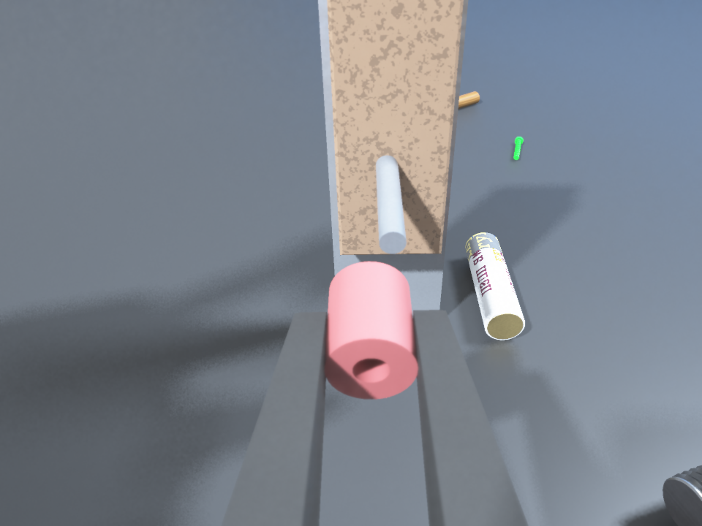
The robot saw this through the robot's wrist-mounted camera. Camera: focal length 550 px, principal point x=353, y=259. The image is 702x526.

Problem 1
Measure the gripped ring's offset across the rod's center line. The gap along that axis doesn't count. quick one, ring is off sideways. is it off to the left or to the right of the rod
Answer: to the left
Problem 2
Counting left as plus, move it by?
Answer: -6 mm
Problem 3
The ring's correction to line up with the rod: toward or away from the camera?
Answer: Toward
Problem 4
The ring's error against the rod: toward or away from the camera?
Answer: Away
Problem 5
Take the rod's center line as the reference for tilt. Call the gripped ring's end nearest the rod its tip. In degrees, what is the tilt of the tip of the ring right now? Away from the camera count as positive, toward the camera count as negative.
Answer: -2°
